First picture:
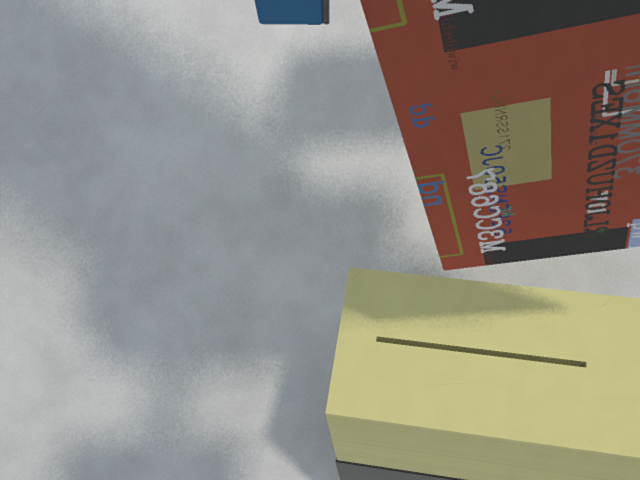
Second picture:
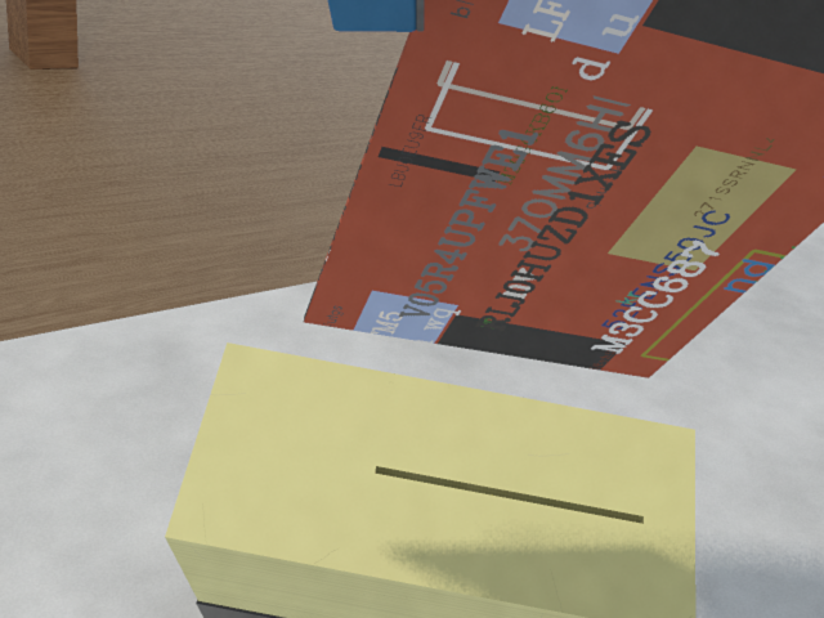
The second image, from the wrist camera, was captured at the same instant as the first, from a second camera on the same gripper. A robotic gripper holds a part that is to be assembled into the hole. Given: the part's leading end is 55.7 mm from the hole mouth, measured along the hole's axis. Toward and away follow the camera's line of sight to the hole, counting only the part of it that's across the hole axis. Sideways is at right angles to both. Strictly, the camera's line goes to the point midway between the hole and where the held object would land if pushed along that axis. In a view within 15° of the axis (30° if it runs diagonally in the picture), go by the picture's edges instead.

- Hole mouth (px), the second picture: [509, 494]
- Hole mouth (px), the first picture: [478, 351]
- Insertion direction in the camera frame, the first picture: [0.08, 0.51, 0.86]
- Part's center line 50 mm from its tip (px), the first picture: [595, 76]
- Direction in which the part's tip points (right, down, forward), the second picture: [-0.29, 0.51, 0.81]
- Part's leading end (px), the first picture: [583, 252]
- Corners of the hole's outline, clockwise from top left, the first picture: [379, 336], [583, 361], [583, 367], [378, 341]
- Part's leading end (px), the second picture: [483, 349]
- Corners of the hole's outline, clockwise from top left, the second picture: [379, 466], [640, 515], [639, 523], [378, 473]
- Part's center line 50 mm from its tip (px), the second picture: [656, 117]
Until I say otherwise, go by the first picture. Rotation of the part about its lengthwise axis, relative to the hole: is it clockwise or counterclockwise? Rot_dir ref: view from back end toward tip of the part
Counterclockwise
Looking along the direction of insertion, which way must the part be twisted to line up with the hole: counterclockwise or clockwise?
clockwise
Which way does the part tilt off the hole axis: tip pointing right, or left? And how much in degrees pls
Right, 10 degrees
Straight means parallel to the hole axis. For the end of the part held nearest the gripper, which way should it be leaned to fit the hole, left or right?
right
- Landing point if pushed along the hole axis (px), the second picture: [442, 482]
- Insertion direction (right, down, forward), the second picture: [-0.08, 0.52, 0.85]
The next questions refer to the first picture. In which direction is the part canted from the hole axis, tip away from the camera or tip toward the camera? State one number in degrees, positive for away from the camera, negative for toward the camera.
6
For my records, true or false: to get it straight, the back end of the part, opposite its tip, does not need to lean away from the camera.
False
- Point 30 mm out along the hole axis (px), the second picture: [539, 435]
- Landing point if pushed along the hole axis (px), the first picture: [531, 357]
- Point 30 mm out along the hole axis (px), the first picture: [494, 302]
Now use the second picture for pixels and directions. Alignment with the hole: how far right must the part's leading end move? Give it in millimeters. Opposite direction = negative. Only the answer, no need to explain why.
13
